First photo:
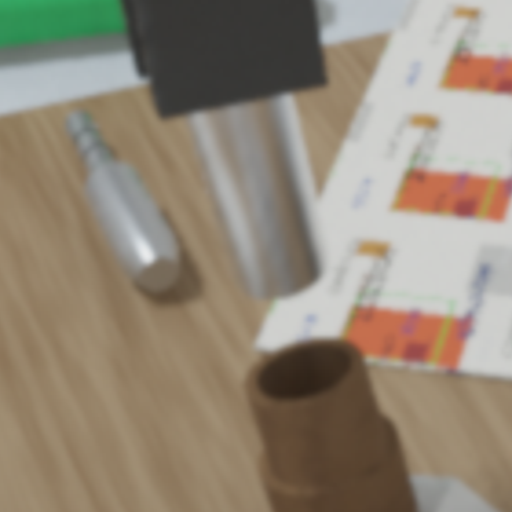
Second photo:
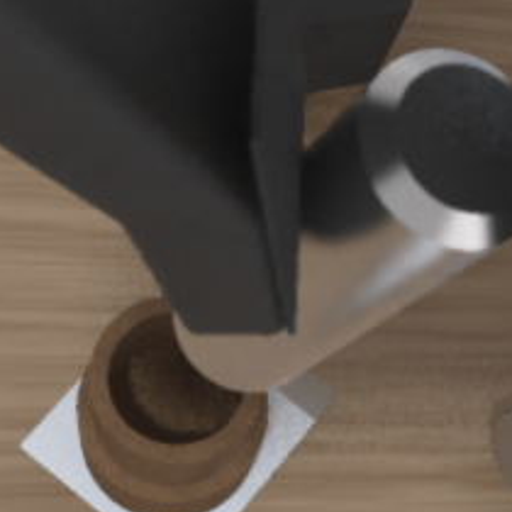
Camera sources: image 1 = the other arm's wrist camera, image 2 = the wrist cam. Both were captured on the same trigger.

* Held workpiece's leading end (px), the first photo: (282, 273)
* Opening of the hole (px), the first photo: (303, 371)
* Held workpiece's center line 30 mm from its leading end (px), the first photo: (243, 128)
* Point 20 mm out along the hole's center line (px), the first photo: (272, 269)
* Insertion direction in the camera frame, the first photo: [0.24, 0.80, 0.55]
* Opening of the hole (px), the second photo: (177, 377)
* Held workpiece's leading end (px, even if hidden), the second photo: (241, 322)
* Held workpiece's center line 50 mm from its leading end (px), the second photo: (447, 155)
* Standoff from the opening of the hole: 22.2 mm
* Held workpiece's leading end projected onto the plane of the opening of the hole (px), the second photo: (228, 373)
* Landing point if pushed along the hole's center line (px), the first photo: (317, 387)
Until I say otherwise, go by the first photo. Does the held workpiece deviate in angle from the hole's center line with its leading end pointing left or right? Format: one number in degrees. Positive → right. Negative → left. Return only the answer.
-1
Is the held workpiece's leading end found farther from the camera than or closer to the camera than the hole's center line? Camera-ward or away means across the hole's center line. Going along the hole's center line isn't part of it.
Closer
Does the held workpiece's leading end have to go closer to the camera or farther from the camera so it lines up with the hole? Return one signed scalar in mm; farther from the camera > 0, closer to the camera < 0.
+6.0
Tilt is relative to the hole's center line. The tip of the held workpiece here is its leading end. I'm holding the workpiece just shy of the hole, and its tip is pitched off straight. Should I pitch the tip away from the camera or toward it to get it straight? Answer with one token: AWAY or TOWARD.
TOWARD
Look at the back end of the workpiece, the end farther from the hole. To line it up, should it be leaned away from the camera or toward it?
Away
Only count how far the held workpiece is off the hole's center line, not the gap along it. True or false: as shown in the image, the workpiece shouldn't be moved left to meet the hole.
False
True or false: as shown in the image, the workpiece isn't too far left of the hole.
True
